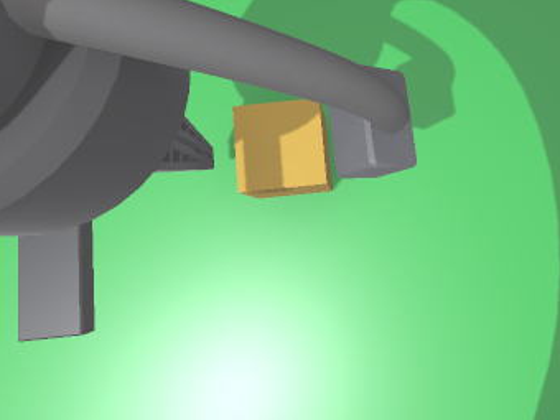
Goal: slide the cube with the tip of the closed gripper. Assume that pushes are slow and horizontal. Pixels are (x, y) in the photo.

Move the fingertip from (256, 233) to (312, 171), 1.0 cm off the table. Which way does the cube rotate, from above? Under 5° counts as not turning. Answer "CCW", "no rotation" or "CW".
CCW
